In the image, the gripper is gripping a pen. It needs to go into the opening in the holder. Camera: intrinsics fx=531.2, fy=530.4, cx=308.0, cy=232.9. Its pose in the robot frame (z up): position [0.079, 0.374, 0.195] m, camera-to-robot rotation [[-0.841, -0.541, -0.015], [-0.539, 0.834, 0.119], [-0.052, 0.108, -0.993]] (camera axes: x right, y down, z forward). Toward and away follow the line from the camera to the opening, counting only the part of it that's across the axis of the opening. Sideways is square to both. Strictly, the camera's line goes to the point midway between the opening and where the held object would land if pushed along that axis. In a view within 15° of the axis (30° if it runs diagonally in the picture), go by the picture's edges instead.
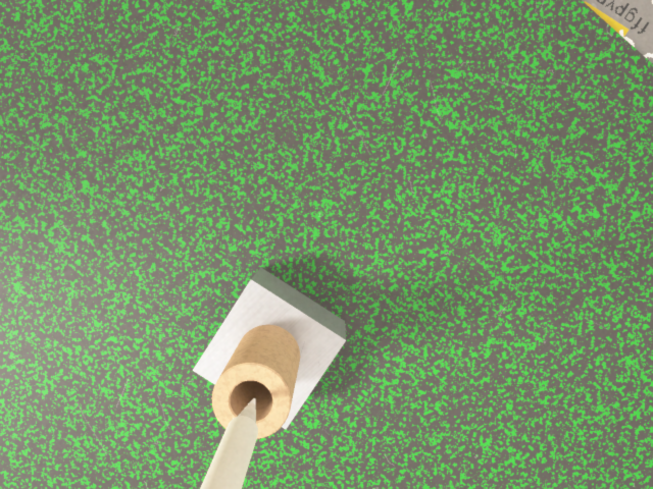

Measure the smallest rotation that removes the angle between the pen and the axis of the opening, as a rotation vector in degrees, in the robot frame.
[0, 0, 0]

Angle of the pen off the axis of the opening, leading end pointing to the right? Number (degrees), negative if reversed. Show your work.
Leading end at (254, 399)
30 mm back along its center line: (231, 459)
If it were straight, that would be at (231, 460)
The difference has a component of 0.1 px to the left
At about 4.82 px/mm, that's 0.1 / 4.82 = 0.0 mm
Its tail end leans asin(0.0 / 30) = 0° that way
So: 0

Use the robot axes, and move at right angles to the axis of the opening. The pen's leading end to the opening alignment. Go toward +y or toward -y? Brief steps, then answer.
Move to the right ≈ -0.6 mm, along [-0.98, -0.22, 0.00]
Move away from the viewer ≈ 1.6 mm, along [-0.22, 0.98, 0.00]
y: -0.6 × -0.22 + 1.6 × 0.98 = 1.7 mm
So: +y

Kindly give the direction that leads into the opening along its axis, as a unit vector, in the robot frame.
[0.00, 0.00, -1.00]

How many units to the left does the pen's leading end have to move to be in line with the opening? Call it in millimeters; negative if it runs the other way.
0.6

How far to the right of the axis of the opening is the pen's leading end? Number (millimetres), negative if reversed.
0.6

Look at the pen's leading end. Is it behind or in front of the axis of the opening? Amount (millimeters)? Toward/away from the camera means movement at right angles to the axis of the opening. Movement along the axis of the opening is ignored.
In front, 1.6 mm

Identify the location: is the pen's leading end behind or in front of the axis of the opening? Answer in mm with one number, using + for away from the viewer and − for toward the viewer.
-1.6

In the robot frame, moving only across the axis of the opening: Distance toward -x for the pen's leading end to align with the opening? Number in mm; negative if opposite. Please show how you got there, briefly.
Move to the right ≈ -0.6 mm, along [-0.98, -0.22, 0.00]
Move away from the viewer ≈ 1.6 mm, along [-0.22, 0.98, 0.00]
x: -0.6 × -0.98 + 1.6 × -0.22 = 0.2 mm
So: -0.2
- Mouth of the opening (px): (251, 401)
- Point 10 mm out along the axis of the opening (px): (244, 418)
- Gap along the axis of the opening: 1.6 mm
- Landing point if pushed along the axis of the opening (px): (255, 397)
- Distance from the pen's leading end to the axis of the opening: 1.7 mm
